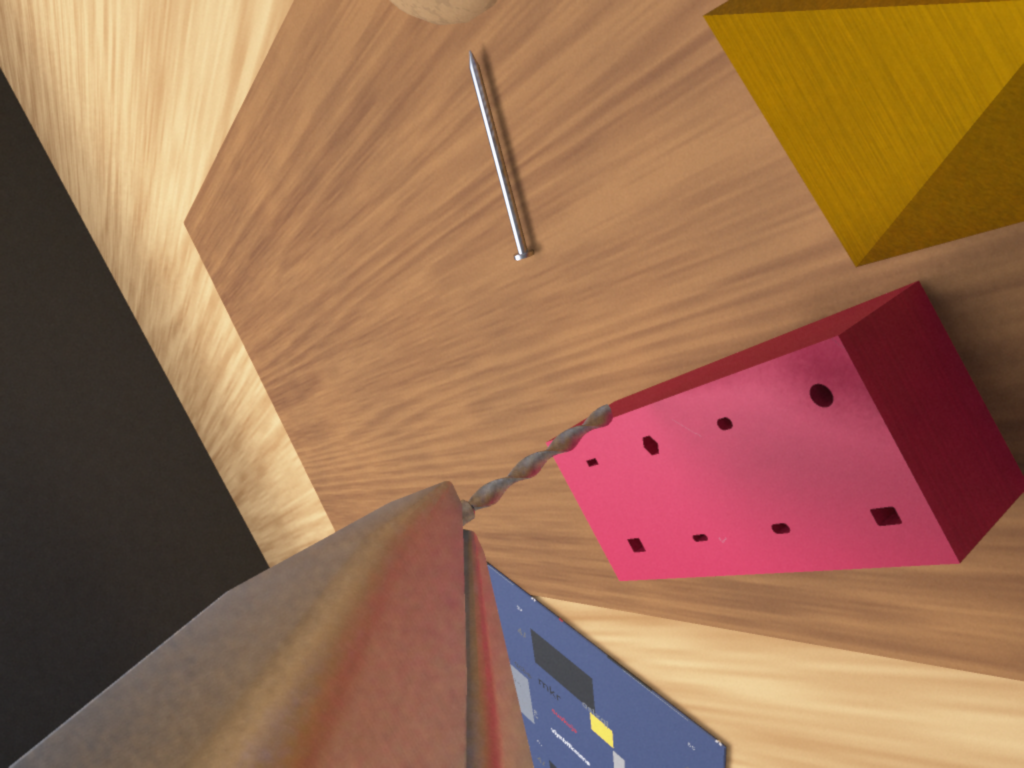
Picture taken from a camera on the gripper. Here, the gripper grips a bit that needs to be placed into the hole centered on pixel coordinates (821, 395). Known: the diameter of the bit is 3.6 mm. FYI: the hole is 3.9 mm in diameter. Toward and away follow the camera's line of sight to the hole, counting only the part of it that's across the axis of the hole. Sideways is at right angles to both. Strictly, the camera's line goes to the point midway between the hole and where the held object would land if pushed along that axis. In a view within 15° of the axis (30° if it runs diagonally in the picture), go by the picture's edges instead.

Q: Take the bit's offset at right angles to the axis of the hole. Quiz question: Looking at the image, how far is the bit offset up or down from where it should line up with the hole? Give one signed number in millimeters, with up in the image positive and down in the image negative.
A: +16.8 mm
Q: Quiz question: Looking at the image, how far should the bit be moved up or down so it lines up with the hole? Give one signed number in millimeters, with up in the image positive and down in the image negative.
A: -16.8 mm
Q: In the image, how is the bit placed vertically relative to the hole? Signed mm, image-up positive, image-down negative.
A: +16.8 mm
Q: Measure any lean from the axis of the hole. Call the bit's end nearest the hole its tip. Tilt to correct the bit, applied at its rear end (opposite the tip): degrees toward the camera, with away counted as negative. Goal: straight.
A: 2°
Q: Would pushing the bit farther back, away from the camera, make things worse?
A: Yes
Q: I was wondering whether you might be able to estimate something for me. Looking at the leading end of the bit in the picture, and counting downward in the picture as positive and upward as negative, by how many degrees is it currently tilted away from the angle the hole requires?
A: -2°
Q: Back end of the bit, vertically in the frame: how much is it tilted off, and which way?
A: 2°, down
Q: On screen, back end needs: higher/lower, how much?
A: Higher, 2°
